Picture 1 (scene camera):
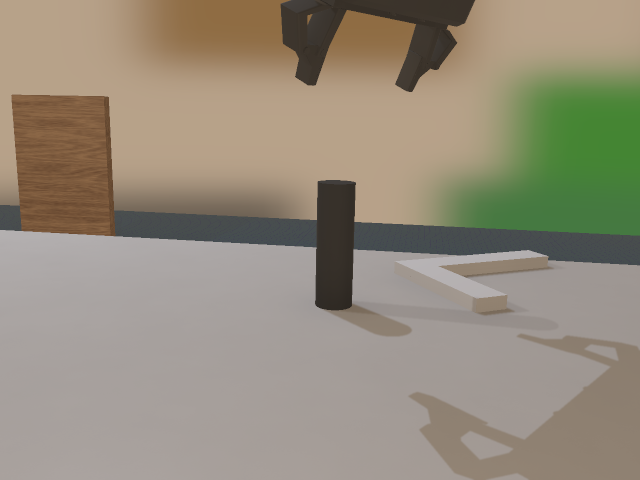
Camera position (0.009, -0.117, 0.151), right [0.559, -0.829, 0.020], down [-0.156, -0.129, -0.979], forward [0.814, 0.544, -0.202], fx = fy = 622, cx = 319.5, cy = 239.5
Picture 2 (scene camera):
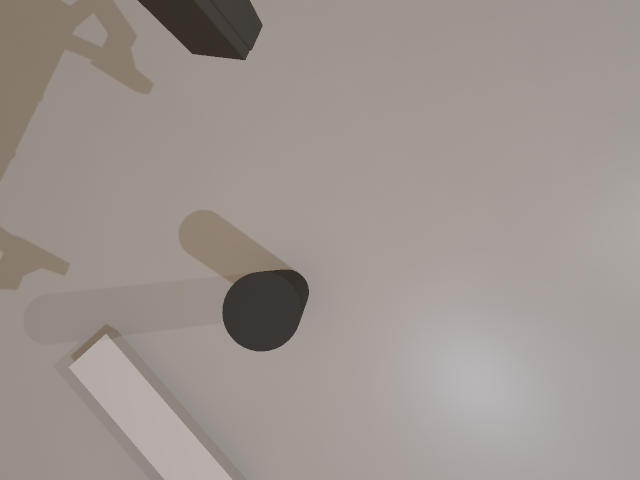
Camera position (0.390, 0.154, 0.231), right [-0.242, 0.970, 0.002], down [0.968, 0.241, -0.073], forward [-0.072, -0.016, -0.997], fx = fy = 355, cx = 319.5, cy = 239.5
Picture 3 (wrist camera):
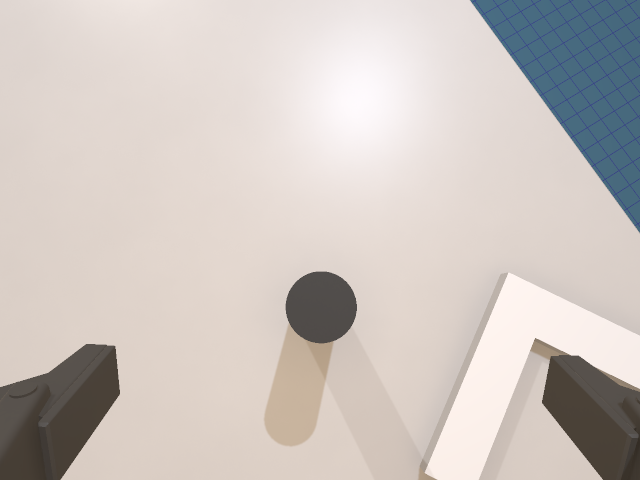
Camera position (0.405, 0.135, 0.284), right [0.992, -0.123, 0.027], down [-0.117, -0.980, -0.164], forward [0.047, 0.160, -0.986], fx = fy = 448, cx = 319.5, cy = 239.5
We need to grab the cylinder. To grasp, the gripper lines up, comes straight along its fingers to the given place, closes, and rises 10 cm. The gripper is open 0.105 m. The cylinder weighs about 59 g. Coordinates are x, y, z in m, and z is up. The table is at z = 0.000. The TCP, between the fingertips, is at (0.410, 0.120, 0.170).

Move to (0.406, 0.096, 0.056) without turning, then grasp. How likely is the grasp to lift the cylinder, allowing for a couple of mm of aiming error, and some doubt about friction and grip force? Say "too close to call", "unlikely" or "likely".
unlikely

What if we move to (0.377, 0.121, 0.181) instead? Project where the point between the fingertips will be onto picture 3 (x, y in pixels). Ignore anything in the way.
(185, 395)

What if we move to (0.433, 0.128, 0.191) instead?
(446, 332)

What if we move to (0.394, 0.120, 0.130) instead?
(281, 364)

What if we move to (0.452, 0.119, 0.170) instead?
(500, 357)

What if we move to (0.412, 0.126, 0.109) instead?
(329, 335)

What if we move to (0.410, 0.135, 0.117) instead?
(320, 313)

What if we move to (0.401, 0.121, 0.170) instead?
(298, 373)
